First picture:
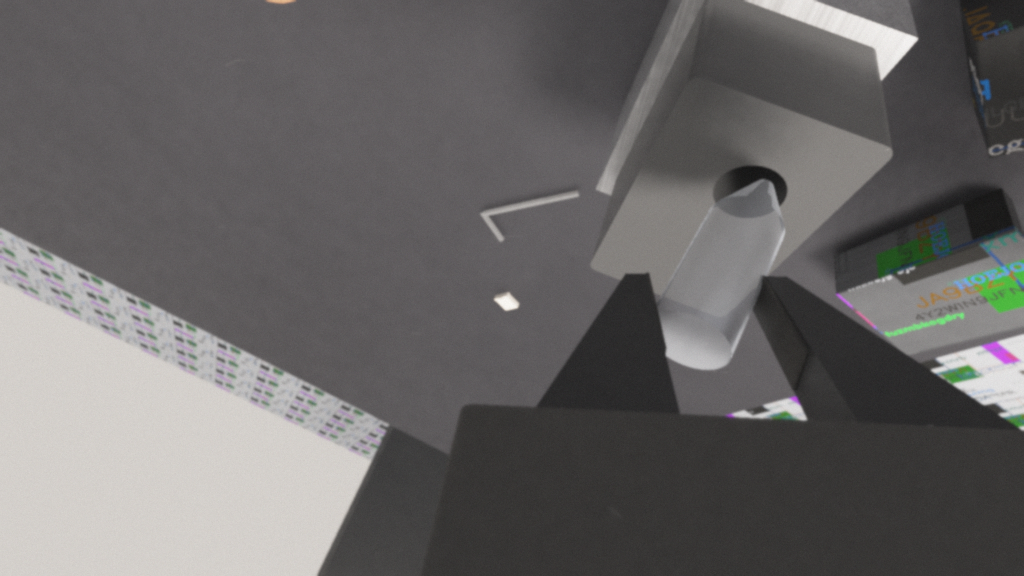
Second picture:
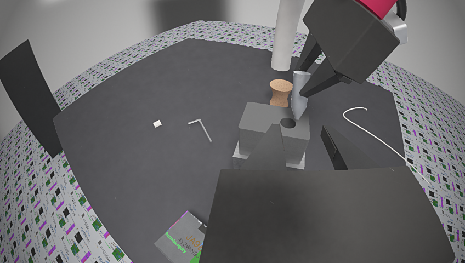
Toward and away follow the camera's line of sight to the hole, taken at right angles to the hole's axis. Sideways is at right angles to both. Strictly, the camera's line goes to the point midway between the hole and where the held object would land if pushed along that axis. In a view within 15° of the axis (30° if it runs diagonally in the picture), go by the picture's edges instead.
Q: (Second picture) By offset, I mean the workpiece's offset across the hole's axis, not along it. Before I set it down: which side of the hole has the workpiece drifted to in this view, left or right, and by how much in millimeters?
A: Right, 10.5 millimeters
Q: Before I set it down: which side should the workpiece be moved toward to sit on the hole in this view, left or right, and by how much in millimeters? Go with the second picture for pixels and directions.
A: Left, 10.5 millimeters
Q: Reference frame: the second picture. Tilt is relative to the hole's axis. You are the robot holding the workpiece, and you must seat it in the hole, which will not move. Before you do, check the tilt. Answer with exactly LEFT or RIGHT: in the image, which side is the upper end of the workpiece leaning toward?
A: LEFT
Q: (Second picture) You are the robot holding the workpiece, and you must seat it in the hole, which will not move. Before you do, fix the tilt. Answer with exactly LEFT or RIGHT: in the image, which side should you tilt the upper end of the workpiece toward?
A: RIGHT
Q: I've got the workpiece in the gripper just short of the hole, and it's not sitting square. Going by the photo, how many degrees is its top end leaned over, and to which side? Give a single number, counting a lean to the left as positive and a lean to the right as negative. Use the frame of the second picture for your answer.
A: 5°
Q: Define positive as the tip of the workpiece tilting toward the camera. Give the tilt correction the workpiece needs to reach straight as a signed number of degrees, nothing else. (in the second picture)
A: -13
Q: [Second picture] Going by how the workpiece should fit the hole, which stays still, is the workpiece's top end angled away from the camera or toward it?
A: The top end is angled 13 degrees away from the camera.
